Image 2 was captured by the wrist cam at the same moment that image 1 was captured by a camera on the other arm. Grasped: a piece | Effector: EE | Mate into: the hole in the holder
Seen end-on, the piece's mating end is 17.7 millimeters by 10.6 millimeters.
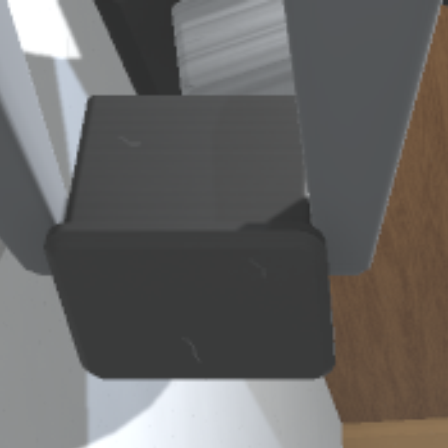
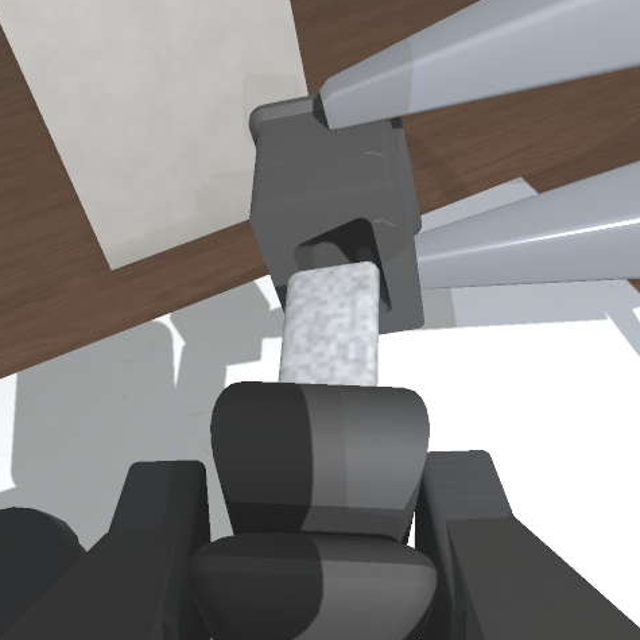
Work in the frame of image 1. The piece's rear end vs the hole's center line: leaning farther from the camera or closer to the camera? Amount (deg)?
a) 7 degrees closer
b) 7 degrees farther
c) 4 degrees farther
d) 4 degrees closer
b
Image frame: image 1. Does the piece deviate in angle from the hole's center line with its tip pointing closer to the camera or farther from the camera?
Closer
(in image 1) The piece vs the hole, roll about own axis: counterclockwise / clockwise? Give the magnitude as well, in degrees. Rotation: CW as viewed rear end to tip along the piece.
13 degrees clockwise
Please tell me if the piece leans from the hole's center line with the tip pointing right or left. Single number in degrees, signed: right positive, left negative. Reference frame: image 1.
9
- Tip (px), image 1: (264, 107)
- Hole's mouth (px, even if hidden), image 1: (213, 165)
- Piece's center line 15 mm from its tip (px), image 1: (251, 40)
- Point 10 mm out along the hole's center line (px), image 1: (219, 108)
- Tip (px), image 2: (333, 301)
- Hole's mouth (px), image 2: (341, 273)
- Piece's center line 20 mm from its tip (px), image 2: (324, 455)
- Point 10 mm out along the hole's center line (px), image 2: (343, 327)
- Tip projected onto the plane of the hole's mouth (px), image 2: (332, 245)
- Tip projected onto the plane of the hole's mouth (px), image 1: (258, 166)
